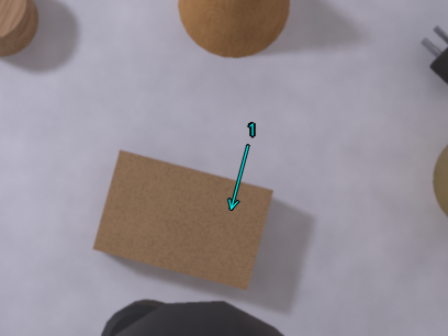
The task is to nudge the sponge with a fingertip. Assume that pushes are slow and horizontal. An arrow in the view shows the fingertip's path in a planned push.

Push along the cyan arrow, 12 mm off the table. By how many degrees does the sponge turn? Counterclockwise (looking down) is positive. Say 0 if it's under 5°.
-16
